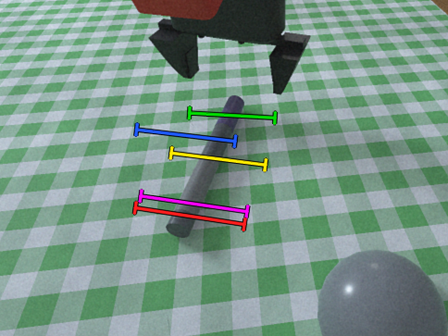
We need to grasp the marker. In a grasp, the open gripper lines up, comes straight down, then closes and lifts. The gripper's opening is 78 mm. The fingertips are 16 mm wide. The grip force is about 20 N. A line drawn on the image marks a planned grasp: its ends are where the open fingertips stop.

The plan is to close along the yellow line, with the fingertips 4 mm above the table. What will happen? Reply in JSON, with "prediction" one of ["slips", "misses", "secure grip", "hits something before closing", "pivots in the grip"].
{"prediction": "secure grip"}
